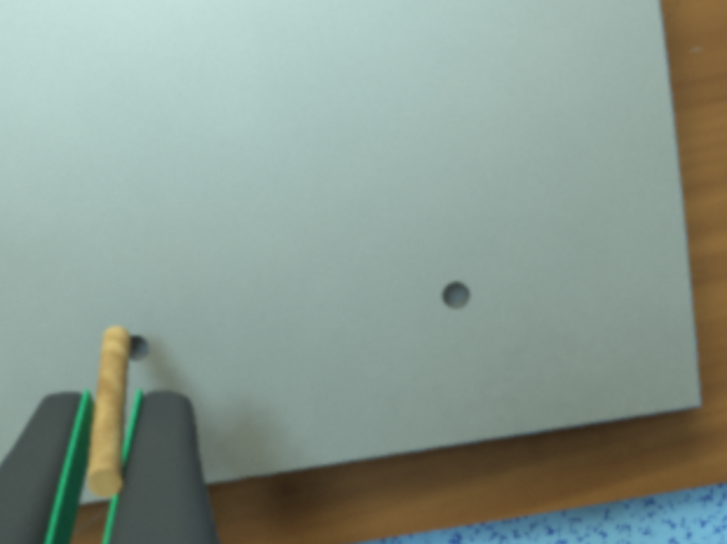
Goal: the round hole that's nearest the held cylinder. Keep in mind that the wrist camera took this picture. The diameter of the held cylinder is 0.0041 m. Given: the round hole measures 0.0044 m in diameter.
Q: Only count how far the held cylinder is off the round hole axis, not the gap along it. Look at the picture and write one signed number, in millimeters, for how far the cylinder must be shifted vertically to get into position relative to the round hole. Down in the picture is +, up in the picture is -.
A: +4.3 mm

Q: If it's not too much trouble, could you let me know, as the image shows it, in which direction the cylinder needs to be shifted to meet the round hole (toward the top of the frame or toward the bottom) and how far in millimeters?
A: Toward the bottom of the frame, 4.3 mm

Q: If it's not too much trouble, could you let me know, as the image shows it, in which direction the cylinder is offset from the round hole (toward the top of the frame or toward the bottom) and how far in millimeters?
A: Toward the top of the frame, 4.3 mm

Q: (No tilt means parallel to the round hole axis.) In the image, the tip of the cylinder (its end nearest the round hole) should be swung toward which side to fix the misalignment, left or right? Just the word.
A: right

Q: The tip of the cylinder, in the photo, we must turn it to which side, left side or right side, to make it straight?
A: right

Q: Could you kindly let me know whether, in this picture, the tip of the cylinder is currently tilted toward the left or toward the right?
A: The tip is tilted toward the left.

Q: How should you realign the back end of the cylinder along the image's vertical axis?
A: Tilt it up

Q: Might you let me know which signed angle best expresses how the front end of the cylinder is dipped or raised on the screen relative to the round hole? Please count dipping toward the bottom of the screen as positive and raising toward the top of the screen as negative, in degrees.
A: -16°

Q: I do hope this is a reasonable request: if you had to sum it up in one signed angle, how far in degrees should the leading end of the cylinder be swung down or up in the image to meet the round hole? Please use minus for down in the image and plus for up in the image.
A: -16°
